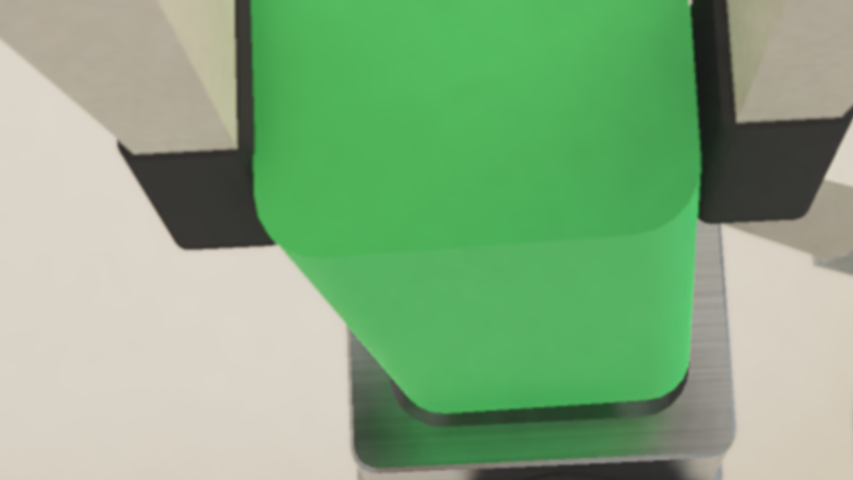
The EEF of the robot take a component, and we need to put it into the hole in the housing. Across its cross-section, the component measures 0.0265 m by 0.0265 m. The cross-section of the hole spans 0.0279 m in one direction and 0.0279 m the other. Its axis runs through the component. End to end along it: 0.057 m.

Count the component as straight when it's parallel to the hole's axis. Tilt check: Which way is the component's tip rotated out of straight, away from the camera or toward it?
The tip is rotated 3.3° away from the camera.

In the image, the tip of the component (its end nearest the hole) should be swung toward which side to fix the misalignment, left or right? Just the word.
left

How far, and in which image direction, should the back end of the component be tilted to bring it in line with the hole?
4.7° to the right
